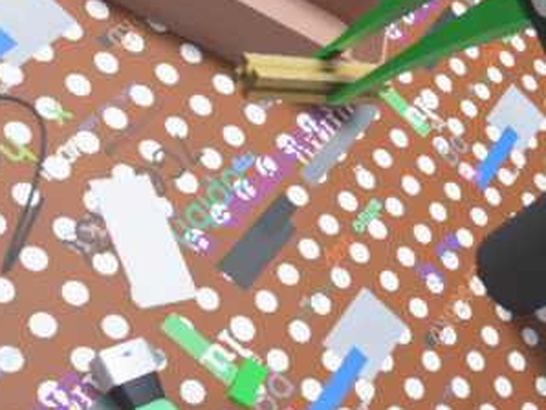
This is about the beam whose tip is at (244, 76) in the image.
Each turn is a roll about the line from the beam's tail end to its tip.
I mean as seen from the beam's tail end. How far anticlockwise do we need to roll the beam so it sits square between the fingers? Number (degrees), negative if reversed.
19
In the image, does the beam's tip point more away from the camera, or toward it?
Toward
